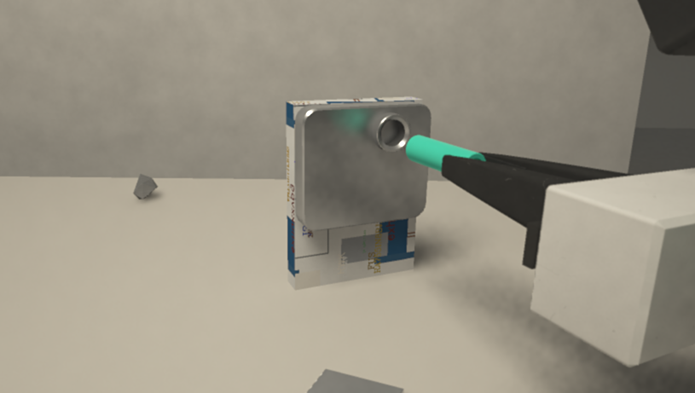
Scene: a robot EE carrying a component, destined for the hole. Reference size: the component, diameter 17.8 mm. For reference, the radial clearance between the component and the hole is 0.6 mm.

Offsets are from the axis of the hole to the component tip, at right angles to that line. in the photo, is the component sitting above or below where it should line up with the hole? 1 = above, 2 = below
2
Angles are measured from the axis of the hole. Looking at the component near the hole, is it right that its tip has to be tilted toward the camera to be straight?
No
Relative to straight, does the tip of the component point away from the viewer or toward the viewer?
toward
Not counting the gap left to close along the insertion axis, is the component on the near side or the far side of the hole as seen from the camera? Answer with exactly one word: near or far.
far
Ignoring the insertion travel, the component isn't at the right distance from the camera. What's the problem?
It's too far from the camera.
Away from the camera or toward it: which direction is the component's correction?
Toward the camera.
